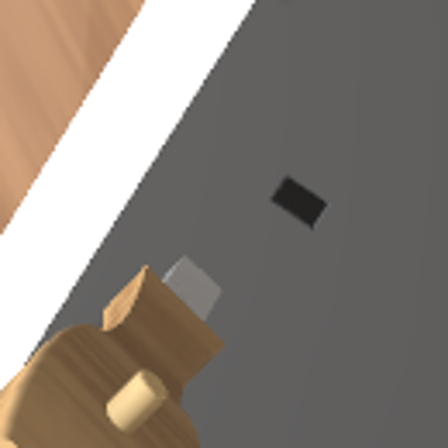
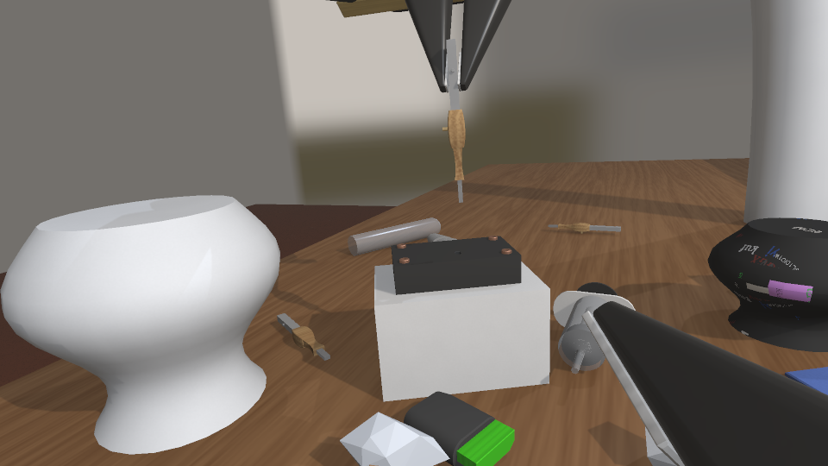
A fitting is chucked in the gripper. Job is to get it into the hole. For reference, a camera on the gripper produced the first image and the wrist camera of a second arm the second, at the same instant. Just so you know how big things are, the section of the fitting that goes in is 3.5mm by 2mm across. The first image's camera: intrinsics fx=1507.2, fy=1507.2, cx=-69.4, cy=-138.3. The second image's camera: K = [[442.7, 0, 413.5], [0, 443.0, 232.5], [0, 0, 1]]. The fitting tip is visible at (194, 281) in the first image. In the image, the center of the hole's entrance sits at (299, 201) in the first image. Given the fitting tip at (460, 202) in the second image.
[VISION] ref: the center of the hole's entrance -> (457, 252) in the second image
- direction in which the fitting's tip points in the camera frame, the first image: [0.34, -0.01, 0.94]

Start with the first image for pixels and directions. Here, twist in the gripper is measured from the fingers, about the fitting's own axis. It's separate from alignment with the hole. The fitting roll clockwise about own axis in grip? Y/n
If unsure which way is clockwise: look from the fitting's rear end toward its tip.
no

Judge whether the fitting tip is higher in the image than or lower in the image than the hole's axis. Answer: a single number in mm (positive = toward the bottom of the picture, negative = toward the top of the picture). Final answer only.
0.4

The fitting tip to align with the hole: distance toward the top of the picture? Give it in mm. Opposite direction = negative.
0.4
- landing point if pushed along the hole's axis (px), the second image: (463, 254)
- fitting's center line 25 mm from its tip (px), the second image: (457, 149)

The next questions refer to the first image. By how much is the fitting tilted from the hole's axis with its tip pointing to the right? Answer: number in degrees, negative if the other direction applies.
-2

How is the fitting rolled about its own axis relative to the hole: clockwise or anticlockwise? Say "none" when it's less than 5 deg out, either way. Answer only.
clockwise

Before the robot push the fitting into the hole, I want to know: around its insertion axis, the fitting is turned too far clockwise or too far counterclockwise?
Too far clockwise
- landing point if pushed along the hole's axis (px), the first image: (259, 203)
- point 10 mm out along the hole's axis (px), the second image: (456, 233)
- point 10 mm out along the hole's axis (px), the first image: (280, 228)
